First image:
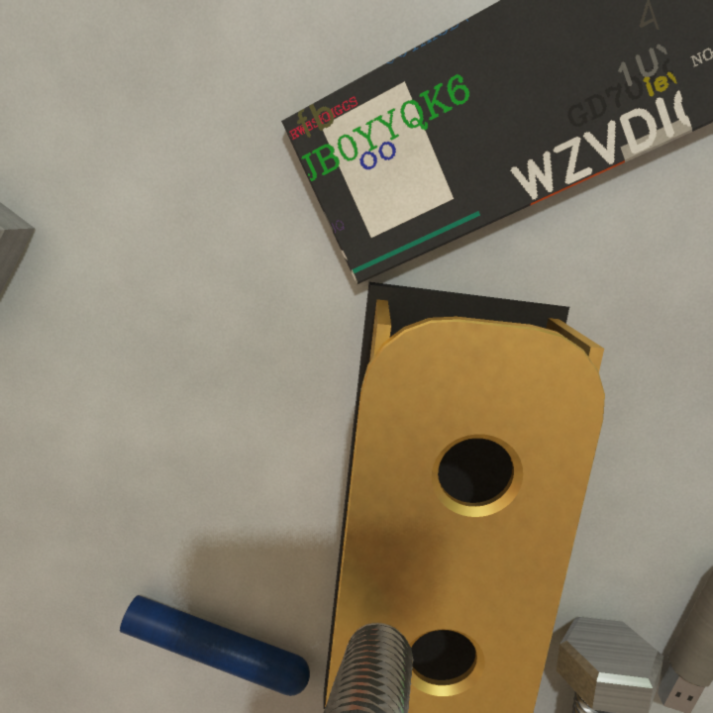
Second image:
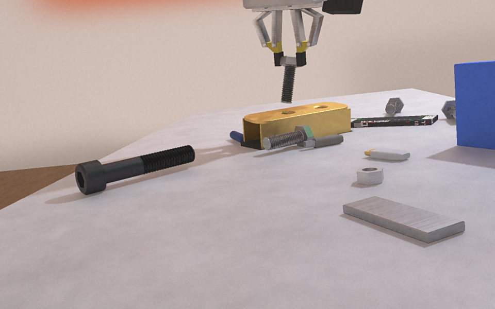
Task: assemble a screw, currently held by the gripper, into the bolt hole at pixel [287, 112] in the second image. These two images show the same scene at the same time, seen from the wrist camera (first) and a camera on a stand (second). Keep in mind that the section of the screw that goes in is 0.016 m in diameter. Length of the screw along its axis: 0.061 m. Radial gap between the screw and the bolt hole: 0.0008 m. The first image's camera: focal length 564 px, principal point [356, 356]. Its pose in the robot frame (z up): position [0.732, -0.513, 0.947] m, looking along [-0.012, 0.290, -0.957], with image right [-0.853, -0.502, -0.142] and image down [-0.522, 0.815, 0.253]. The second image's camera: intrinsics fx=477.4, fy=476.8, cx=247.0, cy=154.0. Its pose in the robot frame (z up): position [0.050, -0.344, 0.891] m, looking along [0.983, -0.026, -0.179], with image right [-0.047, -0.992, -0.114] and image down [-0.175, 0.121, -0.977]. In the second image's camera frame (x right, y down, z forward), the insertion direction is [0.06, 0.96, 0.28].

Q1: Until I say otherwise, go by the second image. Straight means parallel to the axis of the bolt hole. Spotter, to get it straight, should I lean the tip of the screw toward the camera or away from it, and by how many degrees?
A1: Away from the camera, 16°

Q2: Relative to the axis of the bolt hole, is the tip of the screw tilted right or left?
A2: Left

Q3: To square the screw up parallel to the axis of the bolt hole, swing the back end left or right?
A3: Left

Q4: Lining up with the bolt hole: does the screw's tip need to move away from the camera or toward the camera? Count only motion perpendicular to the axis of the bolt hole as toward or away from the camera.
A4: Toward

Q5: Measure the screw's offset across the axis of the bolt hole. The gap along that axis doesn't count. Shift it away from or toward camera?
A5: Toward
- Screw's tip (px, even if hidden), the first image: [379, 654]
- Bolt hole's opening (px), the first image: [443, 663]
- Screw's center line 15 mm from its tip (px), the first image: [371, 690]
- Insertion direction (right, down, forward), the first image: [0.03, -0.27, 0.96]
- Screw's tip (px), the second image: [286, 102]
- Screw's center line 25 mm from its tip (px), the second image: [288, 84]
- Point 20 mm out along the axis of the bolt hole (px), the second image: [287, 97]
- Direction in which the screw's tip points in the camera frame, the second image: [-0.11, 0.99, 0.02]
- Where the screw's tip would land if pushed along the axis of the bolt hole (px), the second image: [286, 109]
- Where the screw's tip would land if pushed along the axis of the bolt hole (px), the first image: [379, 625]
